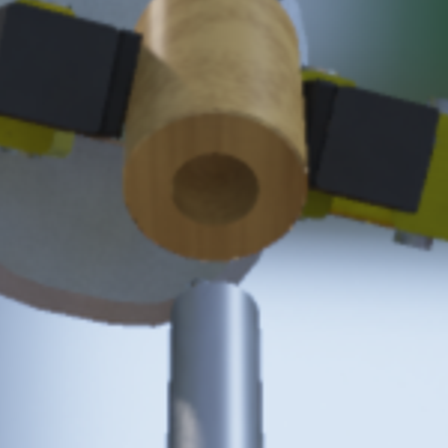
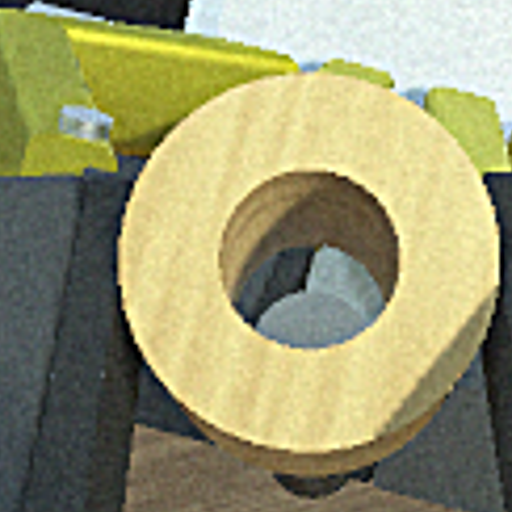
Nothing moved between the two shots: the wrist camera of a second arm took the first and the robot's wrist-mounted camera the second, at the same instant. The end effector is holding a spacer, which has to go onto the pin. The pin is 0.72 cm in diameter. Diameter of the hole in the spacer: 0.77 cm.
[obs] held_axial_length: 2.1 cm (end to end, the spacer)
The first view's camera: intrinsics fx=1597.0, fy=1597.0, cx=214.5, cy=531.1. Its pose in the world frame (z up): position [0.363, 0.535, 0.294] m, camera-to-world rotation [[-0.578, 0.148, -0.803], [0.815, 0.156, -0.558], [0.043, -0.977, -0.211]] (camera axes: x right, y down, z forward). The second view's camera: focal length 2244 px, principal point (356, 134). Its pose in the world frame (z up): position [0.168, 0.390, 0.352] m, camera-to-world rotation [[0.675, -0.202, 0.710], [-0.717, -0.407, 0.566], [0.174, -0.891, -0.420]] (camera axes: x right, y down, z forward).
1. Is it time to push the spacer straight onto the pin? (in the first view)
Yes. It's lined up and straight, so slide it straight on.
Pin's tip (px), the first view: (215, 317)
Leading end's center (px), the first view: (215, 190)
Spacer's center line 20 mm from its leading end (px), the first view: (215, 62)
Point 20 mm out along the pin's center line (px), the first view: (215, 167)
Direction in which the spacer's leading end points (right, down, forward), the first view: [0.00, 0.75, -0.66]
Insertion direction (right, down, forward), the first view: [0.00, 0.75, -0.66]
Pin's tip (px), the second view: (311, 351)
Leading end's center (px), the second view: (310, 318)
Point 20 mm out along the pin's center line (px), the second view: (310, 310)
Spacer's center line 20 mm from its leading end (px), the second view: (309, 263)
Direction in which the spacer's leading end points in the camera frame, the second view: [-0.02, 0.20, 0.98]
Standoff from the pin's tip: 16.7 mm
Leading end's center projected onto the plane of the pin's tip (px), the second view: (311, 351)
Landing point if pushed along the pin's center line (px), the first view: (215, 317)

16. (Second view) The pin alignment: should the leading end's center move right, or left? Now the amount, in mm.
0.0 mm
